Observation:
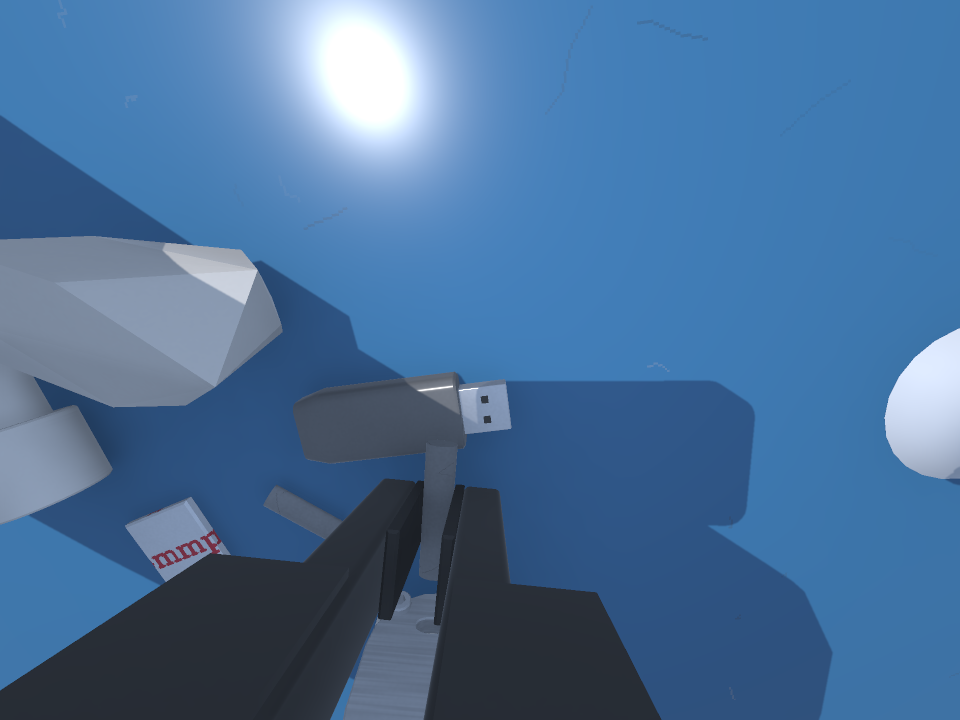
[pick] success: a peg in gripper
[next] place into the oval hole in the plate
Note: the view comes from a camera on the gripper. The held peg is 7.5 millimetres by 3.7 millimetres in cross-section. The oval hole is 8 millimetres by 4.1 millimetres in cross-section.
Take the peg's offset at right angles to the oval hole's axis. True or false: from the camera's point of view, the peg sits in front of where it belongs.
False

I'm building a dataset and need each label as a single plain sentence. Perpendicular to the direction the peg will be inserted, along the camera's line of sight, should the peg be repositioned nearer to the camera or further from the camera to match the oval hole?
It should be repositioned nearer to the camera.
